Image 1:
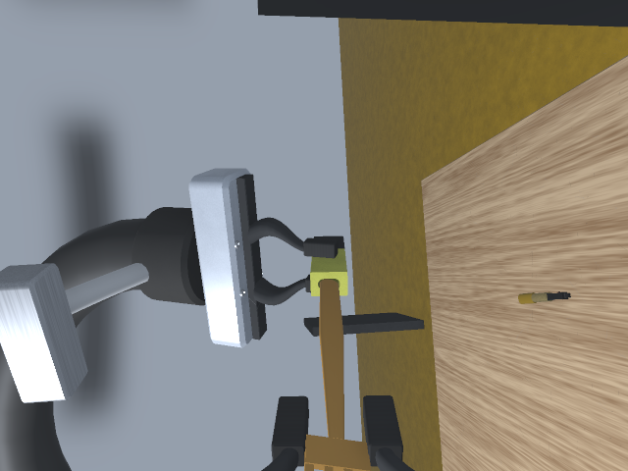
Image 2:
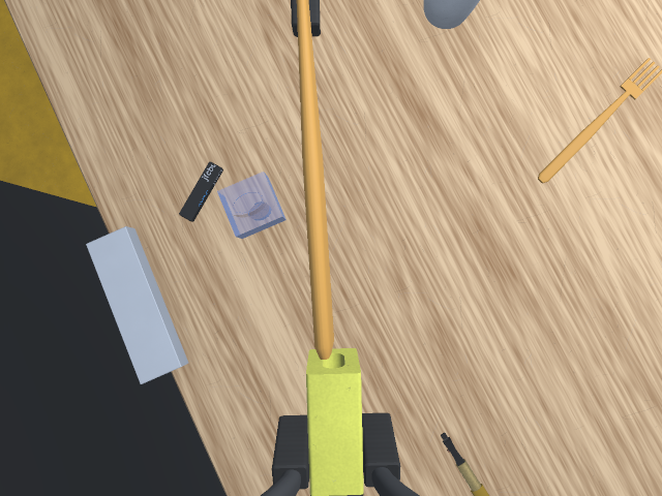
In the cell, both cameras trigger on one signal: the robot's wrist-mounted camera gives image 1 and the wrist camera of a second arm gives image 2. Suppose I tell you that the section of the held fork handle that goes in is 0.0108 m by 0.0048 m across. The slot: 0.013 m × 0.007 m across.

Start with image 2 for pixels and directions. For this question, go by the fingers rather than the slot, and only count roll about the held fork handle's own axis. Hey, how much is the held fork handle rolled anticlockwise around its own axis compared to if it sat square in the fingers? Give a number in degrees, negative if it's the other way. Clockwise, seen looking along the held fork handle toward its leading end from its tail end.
-10.7
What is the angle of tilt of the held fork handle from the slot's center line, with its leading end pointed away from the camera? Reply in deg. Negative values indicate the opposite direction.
-1.0
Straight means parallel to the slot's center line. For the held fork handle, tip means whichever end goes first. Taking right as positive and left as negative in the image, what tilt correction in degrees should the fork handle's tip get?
-1.9°
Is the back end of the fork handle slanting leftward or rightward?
It slants leftward.
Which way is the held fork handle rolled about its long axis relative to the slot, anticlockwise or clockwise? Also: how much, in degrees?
Clockwise, 10.7°
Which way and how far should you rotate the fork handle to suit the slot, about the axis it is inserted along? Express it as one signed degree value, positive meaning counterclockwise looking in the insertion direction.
+10.7°
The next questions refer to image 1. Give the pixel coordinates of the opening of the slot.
(329, 284)
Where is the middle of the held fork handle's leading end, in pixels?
(329, 281)
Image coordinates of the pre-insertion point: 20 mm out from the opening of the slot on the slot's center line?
(329, 301)
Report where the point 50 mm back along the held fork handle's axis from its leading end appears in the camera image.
(331, 326)
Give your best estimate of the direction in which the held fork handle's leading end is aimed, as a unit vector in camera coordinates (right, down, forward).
[0.02, -0.30, 0.95]
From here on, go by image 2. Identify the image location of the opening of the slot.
(333, 360)
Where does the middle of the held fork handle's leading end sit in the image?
(325, 356)
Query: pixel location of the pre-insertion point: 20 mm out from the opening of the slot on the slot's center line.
(331, 295)
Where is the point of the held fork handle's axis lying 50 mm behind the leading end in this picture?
(314, 190)
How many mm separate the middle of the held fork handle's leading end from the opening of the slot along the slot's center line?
1.3 mm
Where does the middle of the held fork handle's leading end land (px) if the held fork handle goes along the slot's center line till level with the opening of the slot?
(325, 360)
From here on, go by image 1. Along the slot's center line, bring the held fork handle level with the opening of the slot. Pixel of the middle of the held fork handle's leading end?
(329, 280)
